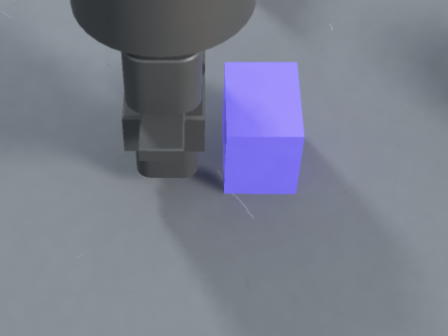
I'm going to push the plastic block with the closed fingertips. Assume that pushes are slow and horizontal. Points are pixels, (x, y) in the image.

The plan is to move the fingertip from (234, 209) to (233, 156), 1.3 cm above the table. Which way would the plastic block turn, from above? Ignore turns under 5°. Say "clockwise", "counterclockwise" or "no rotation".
clockwise
